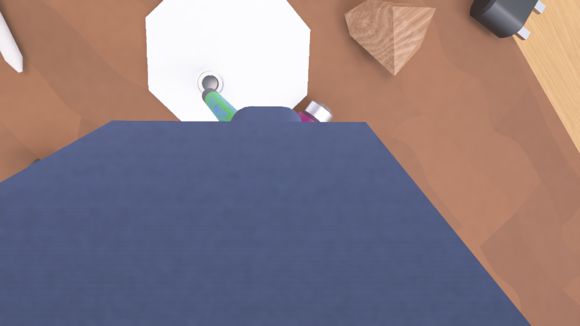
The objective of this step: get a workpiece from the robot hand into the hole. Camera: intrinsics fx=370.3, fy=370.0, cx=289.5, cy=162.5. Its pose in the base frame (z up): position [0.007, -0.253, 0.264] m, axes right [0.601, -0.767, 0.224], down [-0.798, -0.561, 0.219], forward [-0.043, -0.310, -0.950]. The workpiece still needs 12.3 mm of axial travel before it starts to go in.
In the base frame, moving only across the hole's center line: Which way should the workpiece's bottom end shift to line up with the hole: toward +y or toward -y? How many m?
+y, 0.0034 m
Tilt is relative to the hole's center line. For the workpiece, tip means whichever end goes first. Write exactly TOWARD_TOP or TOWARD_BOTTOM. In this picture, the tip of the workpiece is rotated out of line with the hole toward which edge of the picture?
TOWARD_TOP
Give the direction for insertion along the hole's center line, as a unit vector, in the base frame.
[0.00, 0.00, -1.00]
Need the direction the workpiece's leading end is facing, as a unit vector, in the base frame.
[0.02, 0.18, -0.98]
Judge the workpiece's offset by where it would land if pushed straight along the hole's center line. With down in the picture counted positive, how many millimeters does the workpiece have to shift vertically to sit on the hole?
-6.7 mm
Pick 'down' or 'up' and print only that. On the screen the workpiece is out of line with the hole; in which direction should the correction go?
up
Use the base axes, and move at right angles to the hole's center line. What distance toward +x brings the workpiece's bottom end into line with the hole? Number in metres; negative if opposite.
+0.0058
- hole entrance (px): (210, 83)
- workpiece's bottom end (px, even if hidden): (209, 95)
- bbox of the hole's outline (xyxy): [201, 75, 218, 92]
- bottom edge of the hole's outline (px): (210, 92)
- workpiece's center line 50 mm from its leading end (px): (227, 115)
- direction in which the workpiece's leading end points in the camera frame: [-0.35, -0.33, 0.88]
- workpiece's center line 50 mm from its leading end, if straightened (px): (211, 101)
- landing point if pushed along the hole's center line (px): (209, 95)
